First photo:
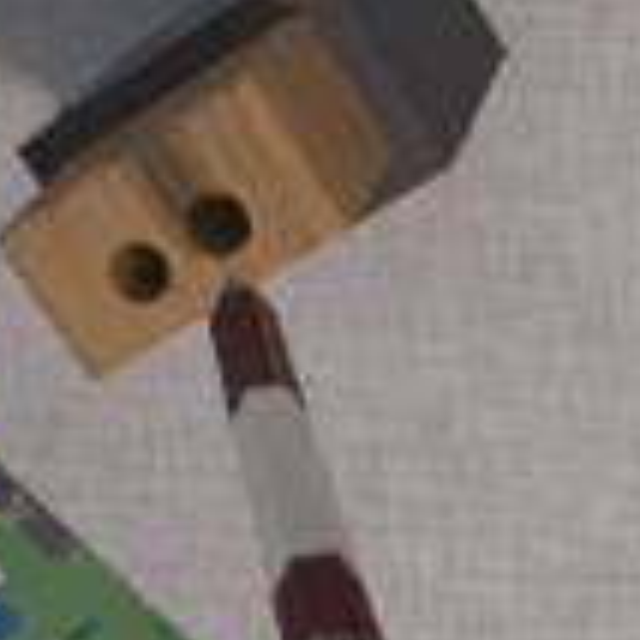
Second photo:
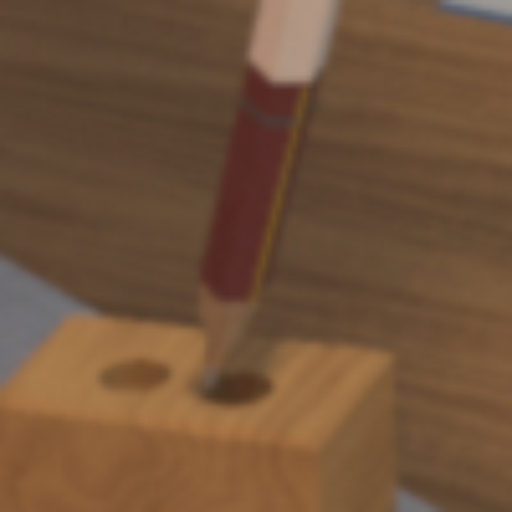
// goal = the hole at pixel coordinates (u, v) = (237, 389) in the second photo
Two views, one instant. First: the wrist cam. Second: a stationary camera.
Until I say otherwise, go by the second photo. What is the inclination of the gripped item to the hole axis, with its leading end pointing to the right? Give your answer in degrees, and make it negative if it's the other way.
-13
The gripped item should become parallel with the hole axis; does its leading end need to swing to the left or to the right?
right
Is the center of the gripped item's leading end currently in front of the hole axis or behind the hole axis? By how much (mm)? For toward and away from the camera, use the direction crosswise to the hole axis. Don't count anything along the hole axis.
in front, 4.6 mm
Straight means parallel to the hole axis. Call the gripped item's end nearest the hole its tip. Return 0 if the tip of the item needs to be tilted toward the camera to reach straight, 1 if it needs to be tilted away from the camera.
0
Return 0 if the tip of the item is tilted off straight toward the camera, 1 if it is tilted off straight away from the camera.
1
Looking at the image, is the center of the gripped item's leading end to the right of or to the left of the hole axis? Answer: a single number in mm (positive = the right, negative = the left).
-3.4
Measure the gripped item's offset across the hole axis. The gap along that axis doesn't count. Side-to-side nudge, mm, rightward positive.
3.4 mm
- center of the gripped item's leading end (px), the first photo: (230, 272)
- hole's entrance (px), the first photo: (218, 223)
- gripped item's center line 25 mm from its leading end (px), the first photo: (248, 342)
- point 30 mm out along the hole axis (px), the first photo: (150, 317)
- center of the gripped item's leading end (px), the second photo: (208, 388)
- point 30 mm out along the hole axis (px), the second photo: (224, 150)
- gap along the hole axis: 2.7 mm
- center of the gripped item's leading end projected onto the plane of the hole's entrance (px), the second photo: (209, 409)
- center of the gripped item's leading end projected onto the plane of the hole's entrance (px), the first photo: (235, 264)
